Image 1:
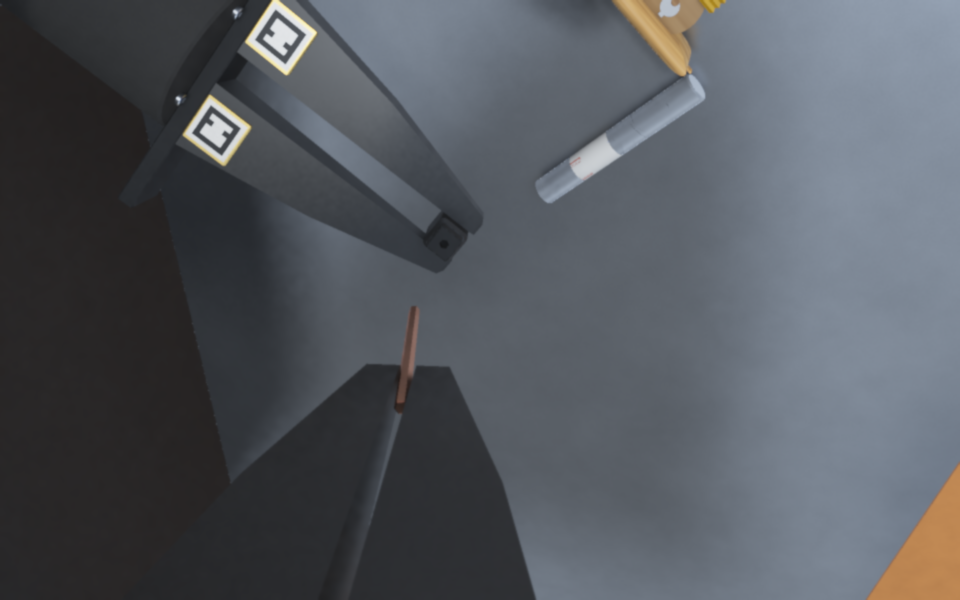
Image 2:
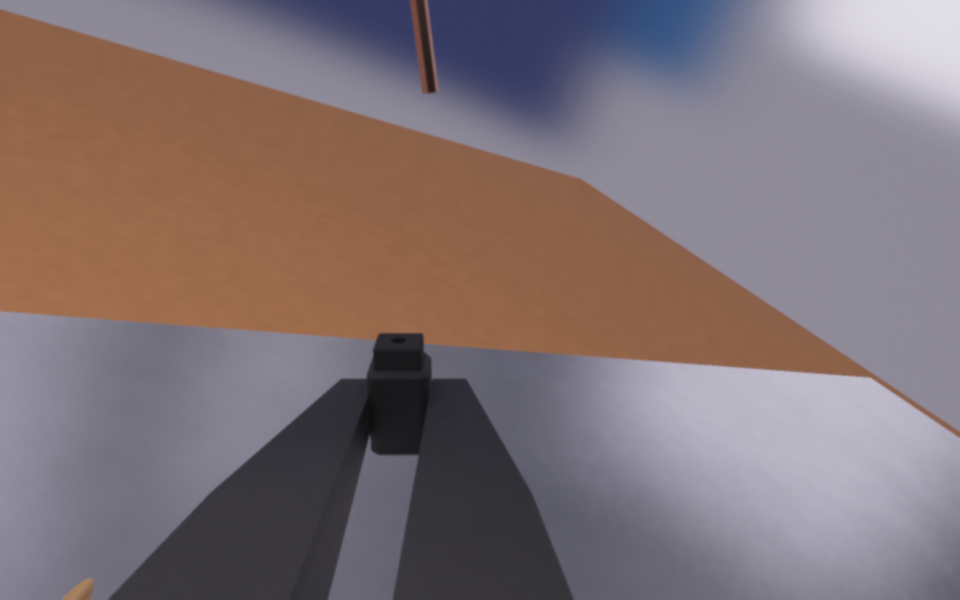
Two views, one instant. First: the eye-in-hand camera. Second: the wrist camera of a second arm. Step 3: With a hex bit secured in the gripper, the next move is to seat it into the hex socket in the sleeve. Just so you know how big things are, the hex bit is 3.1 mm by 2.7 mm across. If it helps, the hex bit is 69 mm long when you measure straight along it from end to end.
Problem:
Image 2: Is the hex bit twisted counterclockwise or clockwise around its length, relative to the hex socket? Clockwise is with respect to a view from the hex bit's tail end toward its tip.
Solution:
counterclockwise
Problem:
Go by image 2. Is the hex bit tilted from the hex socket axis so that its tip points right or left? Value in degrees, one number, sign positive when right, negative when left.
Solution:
+6
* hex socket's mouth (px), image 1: [444, 244]
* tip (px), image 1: [414, 310]
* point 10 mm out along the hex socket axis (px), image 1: [441, 252]
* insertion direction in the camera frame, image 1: [0.02, -0.34, 0.94]
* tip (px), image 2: [430, 93]
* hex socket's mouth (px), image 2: [398, 340]
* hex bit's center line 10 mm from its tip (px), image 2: [423, 35]
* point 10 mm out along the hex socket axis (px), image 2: [396, 294]
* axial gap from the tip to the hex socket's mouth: 48.9 mm
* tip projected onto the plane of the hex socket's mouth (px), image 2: [436, 340]
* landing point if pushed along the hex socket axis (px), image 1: [429, 260]
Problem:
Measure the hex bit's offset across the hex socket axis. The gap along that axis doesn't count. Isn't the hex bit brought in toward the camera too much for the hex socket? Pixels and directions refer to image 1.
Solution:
No
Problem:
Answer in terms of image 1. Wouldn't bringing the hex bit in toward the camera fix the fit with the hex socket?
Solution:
Yes
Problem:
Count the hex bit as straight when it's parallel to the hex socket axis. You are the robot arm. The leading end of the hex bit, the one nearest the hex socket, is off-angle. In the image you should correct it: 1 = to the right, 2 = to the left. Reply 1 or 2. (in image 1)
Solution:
1
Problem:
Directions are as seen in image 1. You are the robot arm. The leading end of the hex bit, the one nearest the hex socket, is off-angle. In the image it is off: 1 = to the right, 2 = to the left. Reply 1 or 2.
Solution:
2
